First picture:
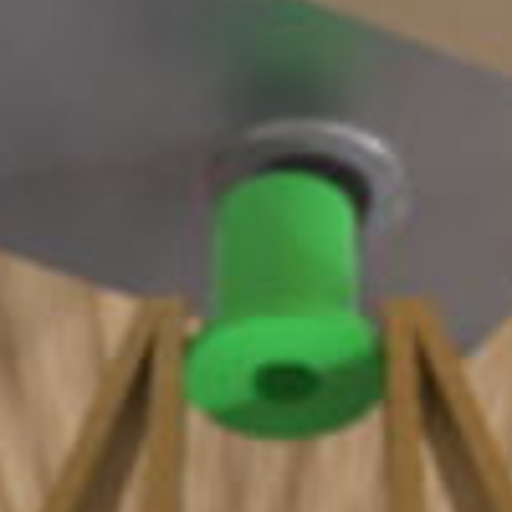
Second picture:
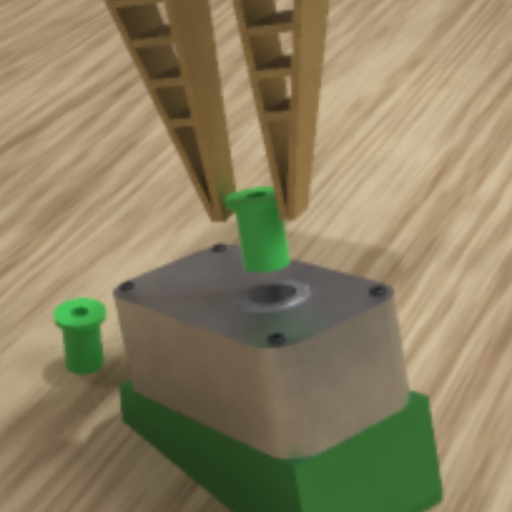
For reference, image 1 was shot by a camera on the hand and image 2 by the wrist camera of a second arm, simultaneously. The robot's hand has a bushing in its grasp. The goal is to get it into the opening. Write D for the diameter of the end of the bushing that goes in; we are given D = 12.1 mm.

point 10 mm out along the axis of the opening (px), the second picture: (265, 257)
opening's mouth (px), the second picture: (272, 293)
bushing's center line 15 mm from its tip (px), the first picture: (284, 347)

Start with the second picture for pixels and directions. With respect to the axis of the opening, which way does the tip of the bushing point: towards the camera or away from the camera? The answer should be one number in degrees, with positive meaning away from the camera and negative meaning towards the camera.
-3
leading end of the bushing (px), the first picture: (284, 222)

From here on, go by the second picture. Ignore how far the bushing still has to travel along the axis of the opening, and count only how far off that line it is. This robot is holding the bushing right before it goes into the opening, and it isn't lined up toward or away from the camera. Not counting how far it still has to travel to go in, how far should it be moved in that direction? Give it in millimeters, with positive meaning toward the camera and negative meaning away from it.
+4 mm

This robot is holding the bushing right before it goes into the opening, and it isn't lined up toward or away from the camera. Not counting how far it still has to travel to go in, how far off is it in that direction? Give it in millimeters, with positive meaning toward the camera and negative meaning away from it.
-4 mm
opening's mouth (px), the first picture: (305, 199)
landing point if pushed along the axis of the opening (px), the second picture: (271, 288)
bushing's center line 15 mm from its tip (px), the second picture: (258, 209)
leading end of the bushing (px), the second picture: (267, 264)
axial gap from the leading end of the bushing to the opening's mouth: 6 mm
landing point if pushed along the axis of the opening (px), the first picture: (284, 171)
